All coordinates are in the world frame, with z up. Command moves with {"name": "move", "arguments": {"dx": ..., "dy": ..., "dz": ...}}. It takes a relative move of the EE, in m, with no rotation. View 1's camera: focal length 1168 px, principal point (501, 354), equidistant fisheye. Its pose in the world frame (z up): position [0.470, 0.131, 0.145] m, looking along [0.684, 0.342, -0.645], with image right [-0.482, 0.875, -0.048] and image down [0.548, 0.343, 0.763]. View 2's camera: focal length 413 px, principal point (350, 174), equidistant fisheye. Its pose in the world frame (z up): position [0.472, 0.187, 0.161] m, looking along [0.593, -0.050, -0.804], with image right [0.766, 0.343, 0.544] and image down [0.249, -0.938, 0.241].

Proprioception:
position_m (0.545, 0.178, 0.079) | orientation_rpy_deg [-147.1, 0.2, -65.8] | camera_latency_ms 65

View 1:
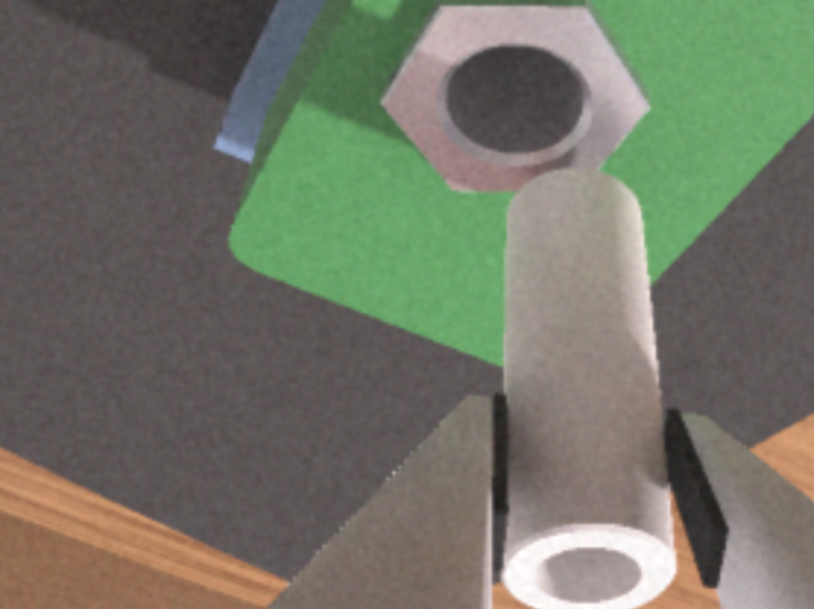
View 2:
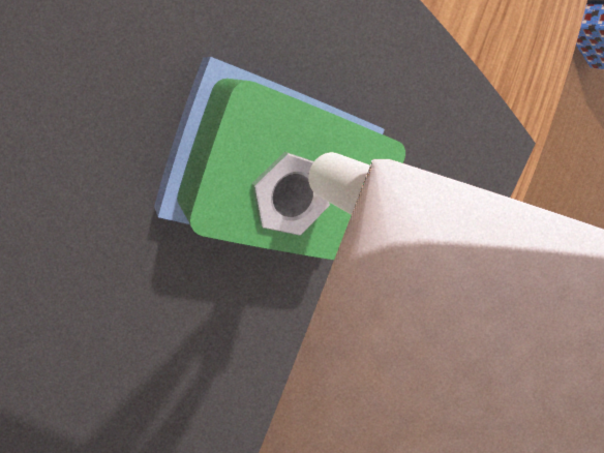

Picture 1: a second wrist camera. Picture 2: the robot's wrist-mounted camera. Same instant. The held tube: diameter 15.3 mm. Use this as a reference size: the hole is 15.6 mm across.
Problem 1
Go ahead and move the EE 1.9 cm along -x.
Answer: {"name": "move", "arguments": {"dx": -0.019, "dy": 0.000, "dz": 0.000}}
